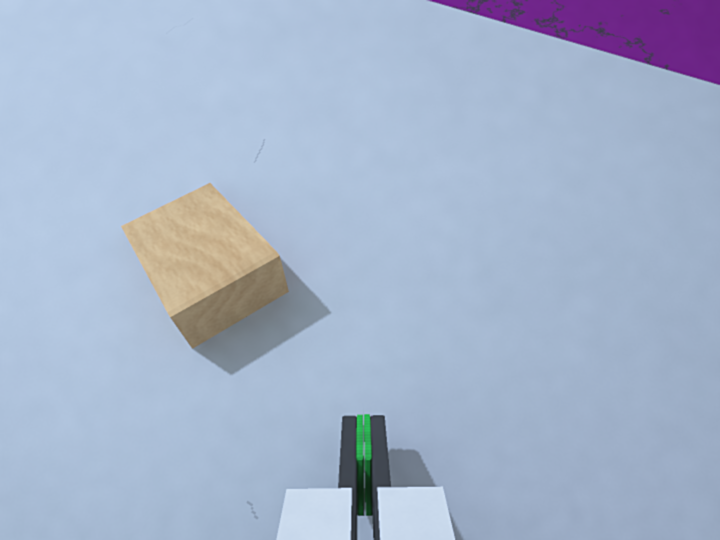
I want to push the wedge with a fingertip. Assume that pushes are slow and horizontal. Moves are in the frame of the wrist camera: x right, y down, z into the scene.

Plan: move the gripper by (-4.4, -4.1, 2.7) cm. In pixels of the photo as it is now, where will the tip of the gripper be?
(230, 289)

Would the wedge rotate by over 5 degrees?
No.
